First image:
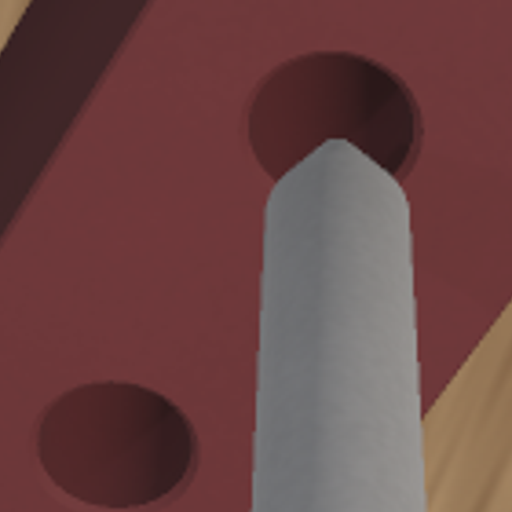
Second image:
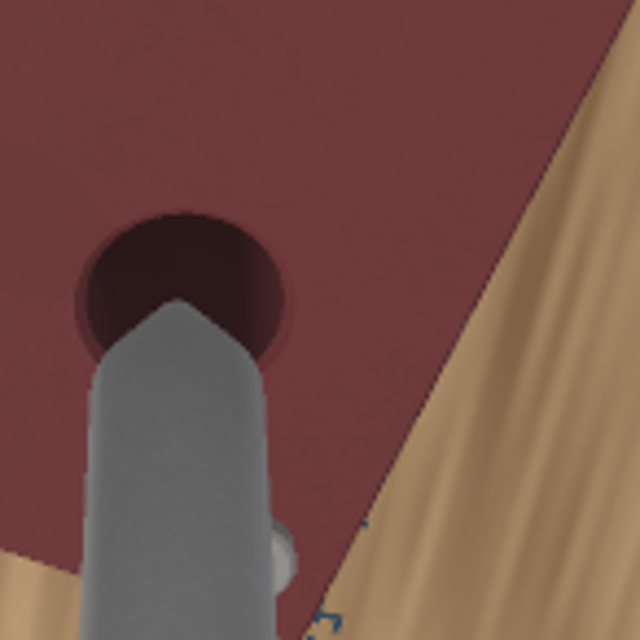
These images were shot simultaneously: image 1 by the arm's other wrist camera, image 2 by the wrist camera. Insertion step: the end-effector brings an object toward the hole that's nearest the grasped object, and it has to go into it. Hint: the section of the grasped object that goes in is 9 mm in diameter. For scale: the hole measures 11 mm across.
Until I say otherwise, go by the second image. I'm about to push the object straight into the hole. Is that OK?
Yes. It's lined up and straight, so slide it straight in.
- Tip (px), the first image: (336, 153)
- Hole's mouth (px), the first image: (330, 132)
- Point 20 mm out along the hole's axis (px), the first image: (331, 301)
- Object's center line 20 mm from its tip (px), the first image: (337, 326)
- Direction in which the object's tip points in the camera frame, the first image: [0.00, -0.46, 0.89]
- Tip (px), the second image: (177, 319)
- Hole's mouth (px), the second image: (185, 306)
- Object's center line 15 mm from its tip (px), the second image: (177, 469)
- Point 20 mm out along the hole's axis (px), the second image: (186, 508)
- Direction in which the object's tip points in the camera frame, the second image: [0.00, -0.46, 0.89]
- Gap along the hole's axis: 2 mm
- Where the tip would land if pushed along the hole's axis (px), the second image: (177, 301)
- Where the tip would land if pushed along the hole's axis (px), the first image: (336, 138)
